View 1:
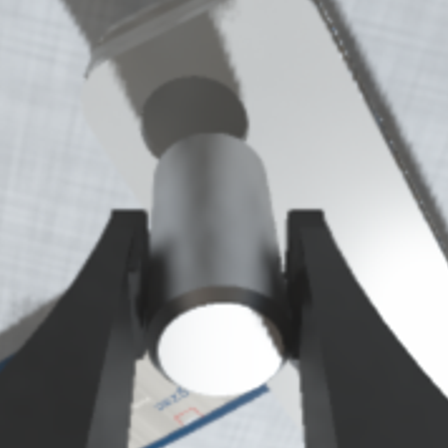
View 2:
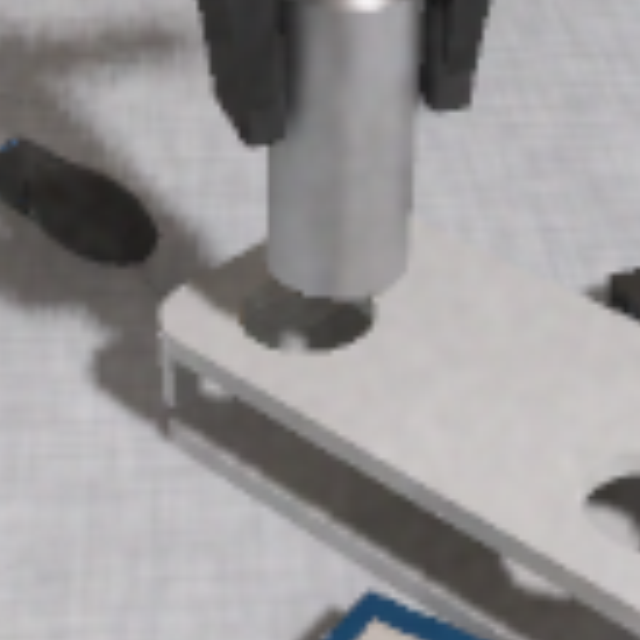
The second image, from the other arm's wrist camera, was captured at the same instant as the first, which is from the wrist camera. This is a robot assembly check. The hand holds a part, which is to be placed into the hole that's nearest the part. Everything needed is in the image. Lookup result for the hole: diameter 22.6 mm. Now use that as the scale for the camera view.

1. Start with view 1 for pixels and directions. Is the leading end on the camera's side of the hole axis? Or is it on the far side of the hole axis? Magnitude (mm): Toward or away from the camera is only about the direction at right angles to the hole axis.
5.7 mm to the far side
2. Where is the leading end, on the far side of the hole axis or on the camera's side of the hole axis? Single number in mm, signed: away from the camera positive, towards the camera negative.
5.7
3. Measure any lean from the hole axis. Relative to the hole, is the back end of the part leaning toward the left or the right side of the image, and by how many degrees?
Toward the right side, 3 degrees
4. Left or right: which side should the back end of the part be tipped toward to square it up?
Left
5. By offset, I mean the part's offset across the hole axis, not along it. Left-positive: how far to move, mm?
3.7 mm
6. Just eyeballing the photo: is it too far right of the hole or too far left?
It's too far right.
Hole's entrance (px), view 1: (194, 125)
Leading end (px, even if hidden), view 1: (209, 177)
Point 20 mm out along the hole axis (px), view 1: (190, 174)
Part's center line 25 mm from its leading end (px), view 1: (214, 250)
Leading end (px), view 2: (336, 269)
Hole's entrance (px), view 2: (306, 312)
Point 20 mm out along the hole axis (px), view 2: (303, 208)
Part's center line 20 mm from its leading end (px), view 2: (340, 158)
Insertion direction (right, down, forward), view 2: [0.05, 0.85, 0.53]
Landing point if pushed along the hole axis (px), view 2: (338, 328)
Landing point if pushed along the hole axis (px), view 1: (210, 150)
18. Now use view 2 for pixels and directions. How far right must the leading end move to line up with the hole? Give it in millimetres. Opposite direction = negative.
-5.0
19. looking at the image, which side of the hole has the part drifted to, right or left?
right
